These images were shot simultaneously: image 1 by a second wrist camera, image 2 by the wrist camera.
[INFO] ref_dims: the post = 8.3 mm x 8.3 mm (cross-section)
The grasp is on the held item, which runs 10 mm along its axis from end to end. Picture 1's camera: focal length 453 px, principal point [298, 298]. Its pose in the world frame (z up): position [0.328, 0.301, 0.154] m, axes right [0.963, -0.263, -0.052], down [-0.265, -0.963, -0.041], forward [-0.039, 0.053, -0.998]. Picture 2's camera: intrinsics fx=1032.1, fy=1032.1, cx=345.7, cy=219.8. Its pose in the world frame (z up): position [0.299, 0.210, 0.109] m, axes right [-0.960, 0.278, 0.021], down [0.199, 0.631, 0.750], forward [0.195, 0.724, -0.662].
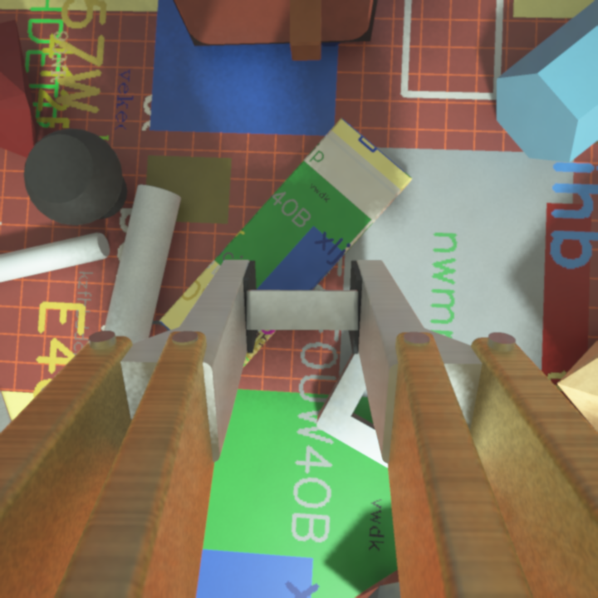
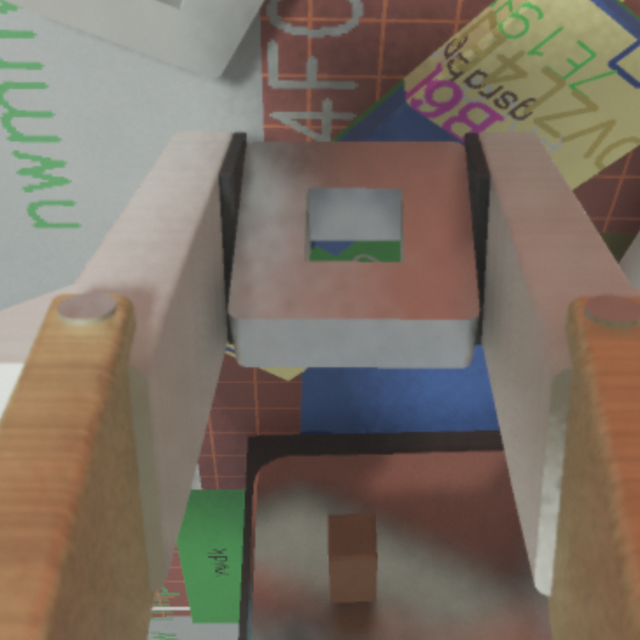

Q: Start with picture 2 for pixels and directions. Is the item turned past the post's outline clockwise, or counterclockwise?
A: clockwise

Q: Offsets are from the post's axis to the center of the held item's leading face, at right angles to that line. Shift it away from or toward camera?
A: Toward

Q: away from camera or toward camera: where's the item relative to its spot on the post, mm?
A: away from camera, 4.5 mm

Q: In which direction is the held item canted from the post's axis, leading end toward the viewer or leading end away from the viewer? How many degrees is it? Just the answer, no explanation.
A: 0°

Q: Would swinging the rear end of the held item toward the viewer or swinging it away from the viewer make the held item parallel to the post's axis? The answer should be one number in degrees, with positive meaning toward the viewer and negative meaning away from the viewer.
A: 0
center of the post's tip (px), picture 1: [306, 53]
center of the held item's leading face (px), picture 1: [302, 293]
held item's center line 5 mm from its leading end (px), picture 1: [302, 311]
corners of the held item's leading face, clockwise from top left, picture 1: [246, 289], [358, 290], [348, 295], [258, 295]
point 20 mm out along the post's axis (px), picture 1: [305, 124]
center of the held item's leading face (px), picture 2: [354, 275]
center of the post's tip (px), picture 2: [352, 535]
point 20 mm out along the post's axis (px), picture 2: [351, 480]
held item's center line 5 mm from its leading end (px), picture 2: [354, 250]
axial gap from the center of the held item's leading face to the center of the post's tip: 65.7 mm
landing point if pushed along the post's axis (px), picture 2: [356, 510]
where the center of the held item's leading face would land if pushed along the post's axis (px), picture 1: [303, 62]
